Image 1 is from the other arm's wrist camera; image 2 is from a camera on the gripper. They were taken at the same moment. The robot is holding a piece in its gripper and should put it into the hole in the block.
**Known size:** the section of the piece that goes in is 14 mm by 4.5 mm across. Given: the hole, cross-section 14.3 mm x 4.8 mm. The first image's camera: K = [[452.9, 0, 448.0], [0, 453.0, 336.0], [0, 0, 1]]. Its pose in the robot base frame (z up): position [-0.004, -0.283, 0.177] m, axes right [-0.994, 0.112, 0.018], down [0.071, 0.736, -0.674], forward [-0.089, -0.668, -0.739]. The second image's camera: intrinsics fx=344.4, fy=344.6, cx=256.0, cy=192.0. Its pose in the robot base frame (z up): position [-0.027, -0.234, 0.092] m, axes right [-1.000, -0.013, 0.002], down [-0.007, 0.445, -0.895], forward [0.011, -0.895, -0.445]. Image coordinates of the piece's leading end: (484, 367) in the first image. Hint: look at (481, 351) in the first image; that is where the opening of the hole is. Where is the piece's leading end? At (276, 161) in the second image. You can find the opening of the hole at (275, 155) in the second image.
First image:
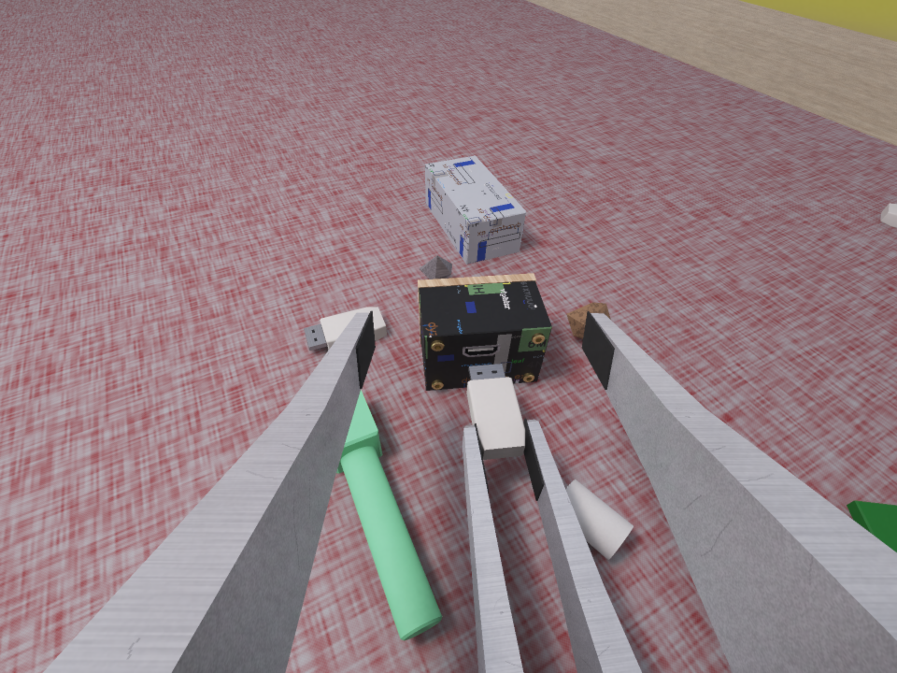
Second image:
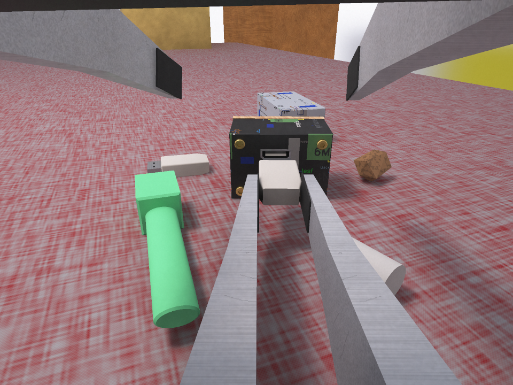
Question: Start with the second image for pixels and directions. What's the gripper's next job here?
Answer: It's lined up and straight, so guide it straight in.
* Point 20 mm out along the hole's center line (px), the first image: (489, 388)
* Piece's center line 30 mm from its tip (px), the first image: (498, 429)
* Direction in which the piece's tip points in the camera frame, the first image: [-0.12, -0.73, 0.67]
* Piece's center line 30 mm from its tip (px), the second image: (279, 186)
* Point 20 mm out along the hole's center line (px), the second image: (277, 169)
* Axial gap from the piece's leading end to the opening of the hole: 9.4 mm
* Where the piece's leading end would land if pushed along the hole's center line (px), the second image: (275, 155)
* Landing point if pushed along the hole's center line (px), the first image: (481, 351)
